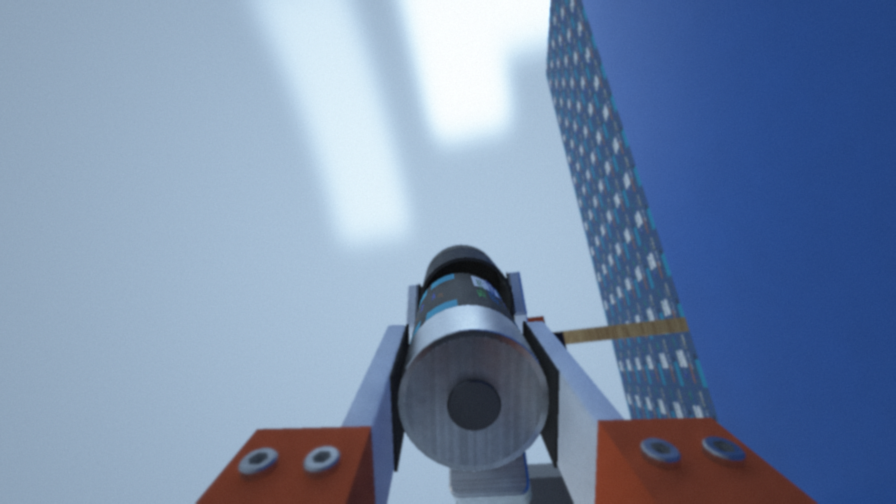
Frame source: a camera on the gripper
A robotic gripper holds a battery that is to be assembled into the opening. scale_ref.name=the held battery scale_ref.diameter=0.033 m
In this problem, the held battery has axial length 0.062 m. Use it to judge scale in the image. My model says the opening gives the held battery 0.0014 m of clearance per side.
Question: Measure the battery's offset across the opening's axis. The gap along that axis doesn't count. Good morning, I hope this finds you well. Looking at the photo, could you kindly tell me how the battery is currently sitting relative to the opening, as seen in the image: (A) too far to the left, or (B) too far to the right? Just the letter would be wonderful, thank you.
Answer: A
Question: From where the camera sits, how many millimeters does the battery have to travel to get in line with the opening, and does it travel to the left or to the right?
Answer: 2.8 mm, to the right
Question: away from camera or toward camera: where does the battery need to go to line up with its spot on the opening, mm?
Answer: toward camera, 1.7 mm
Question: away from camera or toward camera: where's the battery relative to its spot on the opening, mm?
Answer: away from camera, 1.7 mm
